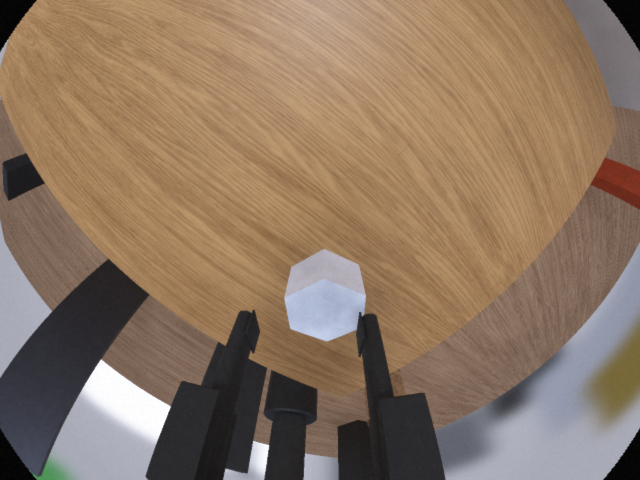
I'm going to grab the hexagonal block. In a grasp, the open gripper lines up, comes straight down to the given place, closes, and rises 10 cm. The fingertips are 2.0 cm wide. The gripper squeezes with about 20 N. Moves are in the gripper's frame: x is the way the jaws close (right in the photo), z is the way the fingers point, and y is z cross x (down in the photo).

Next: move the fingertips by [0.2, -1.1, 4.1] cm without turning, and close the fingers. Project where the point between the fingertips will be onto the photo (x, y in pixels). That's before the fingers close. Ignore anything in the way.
[313, 270]

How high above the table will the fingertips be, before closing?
1.7 cm

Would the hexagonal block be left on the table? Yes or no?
Yes
